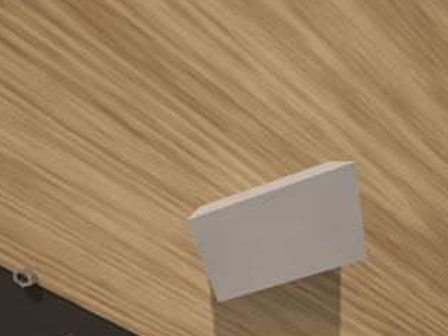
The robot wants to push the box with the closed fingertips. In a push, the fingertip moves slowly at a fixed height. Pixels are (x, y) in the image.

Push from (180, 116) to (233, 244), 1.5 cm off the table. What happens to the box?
It slides, and turns counterclockwise by about 25° (seen from above).
